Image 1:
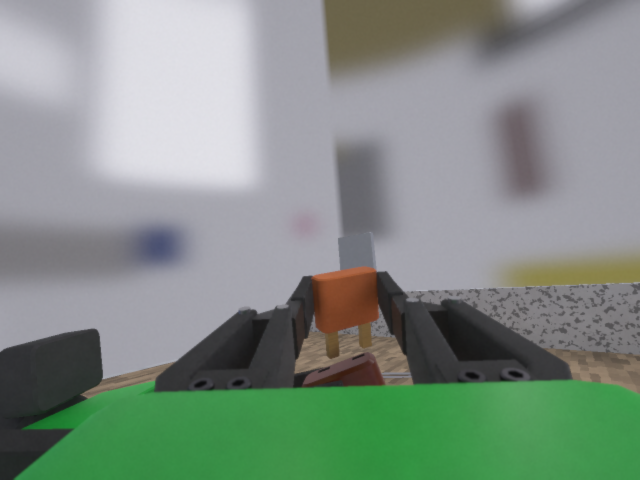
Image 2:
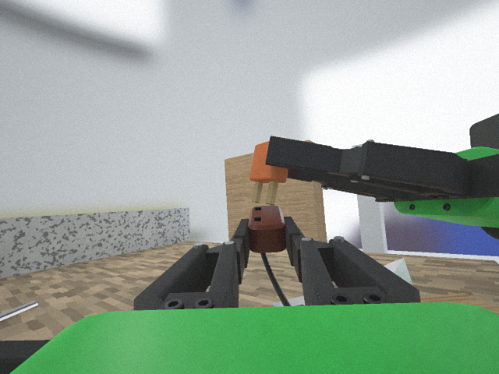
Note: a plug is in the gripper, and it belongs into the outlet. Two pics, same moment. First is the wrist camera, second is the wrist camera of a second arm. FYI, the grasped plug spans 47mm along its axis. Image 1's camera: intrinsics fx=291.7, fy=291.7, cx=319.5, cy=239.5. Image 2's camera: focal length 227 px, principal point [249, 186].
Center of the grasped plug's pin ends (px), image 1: [349, 351]
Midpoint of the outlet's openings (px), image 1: [341, 363]
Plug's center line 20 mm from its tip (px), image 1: [347, 318]
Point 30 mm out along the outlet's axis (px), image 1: [322, 314]
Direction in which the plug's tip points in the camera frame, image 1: [0.08, 0.99, 0.10]
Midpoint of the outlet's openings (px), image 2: [258, 213]
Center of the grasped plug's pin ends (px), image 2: [262, 203]
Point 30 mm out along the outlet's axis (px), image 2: [255, 173]
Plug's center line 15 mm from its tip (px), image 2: [265, 184]
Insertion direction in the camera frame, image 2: [0.07, 0.97, 0.22]
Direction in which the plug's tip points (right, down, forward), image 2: [-0.18, 0.98, -0.08]
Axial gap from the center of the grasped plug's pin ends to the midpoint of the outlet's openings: 5 mm
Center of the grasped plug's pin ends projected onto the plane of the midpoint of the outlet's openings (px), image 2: [262, 209]
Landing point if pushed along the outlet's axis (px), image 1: [353, 360]

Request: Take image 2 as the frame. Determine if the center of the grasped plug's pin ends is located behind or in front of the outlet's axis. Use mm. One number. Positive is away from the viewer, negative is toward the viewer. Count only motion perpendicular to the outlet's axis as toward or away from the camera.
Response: 8

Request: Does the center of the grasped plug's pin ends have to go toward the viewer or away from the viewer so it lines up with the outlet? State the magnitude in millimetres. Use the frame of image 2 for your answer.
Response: 8 mm toward

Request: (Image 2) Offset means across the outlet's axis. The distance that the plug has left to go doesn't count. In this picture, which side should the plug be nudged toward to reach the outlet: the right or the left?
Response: It should be nudged toward the left.

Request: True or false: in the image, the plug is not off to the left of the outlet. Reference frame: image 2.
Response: True

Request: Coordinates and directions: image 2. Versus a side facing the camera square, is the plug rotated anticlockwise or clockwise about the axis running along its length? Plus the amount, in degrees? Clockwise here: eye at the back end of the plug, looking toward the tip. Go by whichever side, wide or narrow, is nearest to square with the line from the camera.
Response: 30 degrees anticlockwise

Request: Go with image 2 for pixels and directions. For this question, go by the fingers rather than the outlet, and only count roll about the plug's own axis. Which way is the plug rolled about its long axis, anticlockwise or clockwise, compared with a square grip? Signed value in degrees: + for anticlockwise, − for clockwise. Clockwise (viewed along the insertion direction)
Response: 29

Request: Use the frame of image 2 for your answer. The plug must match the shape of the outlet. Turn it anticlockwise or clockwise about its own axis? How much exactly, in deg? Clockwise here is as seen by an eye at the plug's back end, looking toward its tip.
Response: 29 degrees clockwise

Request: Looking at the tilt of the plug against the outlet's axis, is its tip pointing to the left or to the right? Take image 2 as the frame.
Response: Left

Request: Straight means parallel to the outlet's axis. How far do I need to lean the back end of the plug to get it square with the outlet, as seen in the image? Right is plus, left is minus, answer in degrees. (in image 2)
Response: -14°

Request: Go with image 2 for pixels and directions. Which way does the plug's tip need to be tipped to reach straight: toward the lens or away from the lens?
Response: Away from the lens, by 19°.

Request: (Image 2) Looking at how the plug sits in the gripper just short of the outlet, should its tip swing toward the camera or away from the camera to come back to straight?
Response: Its tip should swing 19° away from the camera.

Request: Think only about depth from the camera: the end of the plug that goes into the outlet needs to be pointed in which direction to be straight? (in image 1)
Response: Toward the camera

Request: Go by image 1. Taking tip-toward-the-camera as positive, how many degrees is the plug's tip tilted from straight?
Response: -17 degrees
